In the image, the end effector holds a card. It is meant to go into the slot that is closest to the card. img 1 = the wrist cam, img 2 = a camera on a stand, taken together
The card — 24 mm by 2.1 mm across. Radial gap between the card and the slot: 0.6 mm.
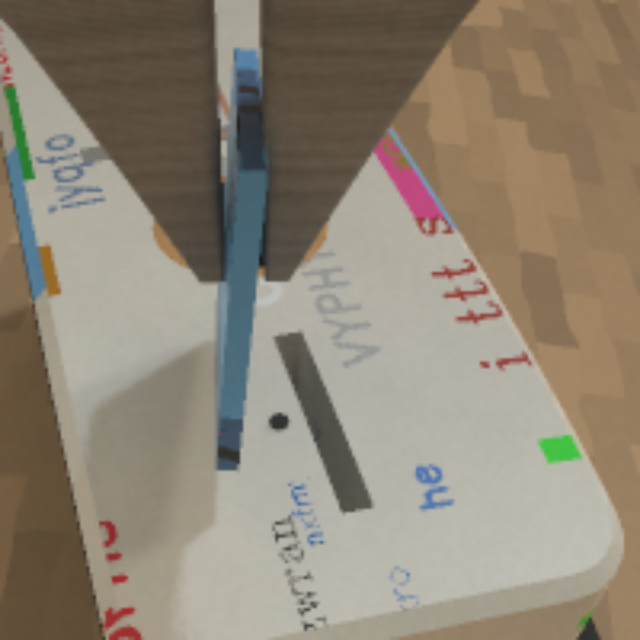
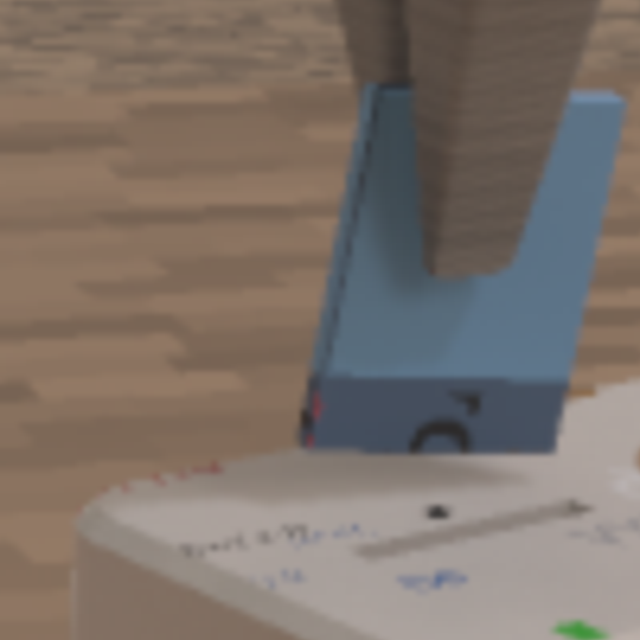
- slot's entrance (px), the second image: [472, 529]
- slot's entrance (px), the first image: [320, 415]
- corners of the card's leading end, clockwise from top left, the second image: [296, 443], [542, 447], [554, 456], [306, 453]
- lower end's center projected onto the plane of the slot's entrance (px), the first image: [226, 412]
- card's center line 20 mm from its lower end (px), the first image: [239, 221]

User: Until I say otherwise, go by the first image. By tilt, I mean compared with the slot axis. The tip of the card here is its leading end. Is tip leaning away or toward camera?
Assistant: toward

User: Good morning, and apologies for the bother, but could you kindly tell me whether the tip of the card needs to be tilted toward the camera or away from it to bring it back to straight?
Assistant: Away
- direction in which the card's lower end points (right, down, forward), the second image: [-0.18, 0.94, 0.29]
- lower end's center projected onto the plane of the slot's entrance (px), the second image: [423, 494]
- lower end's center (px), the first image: [226, 387]
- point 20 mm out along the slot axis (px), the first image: [334, 271]
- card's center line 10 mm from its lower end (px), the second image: [448, 339]

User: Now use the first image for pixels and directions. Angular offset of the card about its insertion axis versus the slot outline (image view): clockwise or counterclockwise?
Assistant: clockwise

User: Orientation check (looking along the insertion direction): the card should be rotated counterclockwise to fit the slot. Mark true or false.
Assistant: True
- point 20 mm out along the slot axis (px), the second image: [487, 299]
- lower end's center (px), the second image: [426, 450]

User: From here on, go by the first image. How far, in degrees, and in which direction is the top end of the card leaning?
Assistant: 4° to the right

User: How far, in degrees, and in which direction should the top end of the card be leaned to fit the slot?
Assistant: 4° to the left
